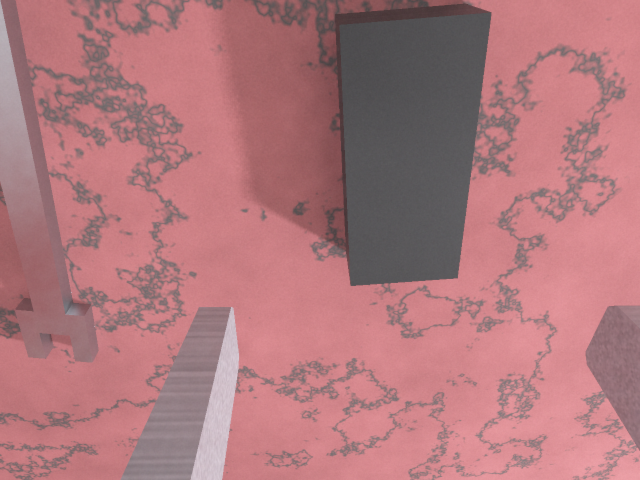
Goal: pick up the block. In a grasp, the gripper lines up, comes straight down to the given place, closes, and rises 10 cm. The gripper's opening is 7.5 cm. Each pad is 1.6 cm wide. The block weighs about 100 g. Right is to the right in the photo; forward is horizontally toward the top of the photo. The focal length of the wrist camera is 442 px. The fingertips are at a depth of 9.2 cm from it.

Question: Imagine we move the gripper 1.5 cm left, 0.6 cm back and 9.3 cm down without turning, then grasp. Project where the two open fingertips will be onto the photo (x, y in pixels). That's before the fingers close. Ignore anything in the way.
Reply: (231, 170) and (424, 171)

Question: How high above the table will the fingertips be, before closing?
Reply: 1.1 cm

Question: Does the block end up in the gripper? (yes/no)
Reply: no

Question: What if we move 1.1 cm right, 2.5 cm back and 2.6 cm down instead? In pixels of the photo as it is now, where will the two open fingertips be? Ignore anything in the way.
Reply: (296, 329) and (556, 328)

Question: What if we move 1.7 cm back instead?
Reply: (244, 386) and (571, 382)
